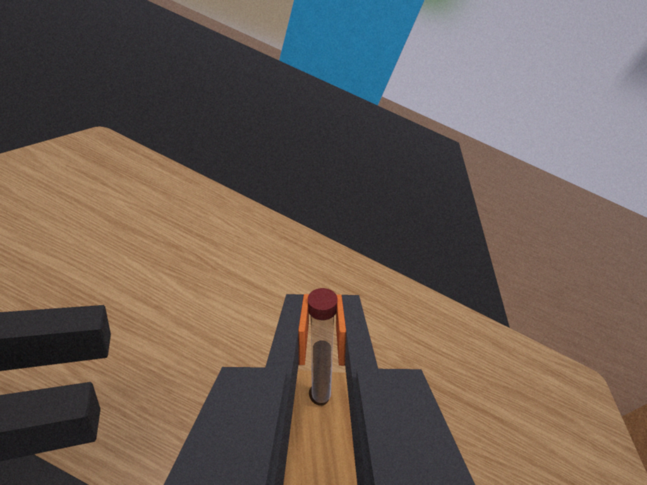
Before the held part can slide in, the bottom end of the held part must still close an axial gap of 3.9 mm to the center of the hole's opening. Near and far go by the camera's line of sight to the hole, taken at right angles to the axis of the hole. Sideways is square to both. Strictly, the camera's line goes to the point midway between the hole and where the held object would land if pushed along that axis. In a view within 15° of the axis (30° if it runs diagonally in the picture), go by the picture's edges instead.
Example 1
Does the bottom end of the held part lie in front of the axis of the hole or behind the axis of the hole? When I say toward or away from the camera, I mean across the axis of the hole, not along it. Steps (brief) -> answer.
Tip at (321, 394), hole at (319, 394)
Gap along the axis ≈ 3.9 mm
Pushed straight in, it lands at (319, 397)
Its miss has a component of 2.4 px toward the viewer
Scale that way ≈ 1.53 px/mm
Offset = 2.4 / 1.53 = 1.6 mm
Answer: in front
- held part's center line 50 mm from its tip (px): (322, 340)
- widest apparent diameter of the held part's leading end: 17 px
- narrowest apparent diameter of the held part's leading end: 16 px
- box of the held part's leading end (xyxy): [312, 386, 330, 402]
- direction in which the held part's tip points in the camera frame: [-0.01, 0.80, 0.60]
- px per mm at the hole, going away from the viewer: 1.5
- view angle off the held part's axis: 29 degrees
